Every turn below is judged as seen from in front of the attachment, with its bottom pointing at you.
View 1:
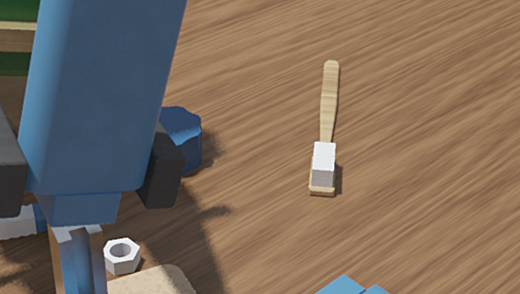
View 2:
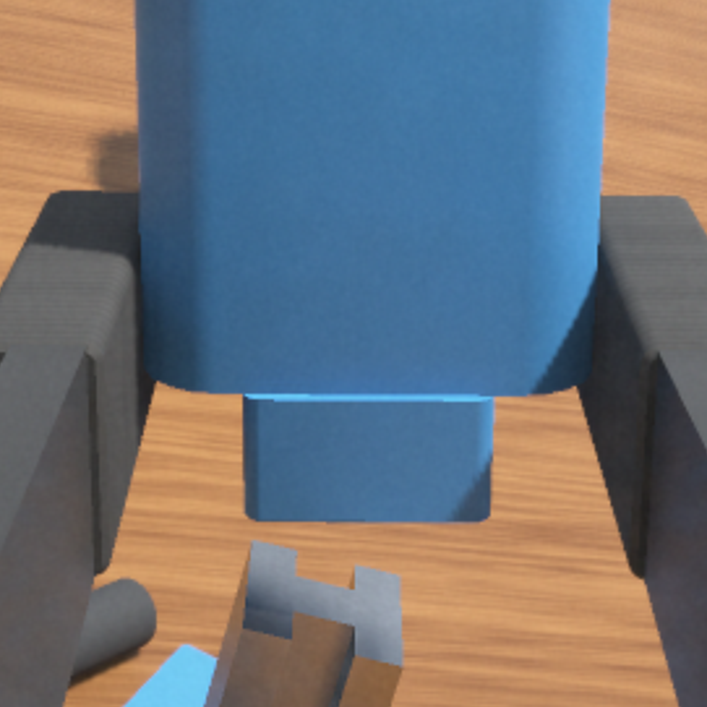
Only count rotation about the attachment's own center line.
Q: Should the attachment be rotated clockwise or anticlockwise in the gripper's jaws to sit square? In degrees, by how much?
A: 0.0 degrees
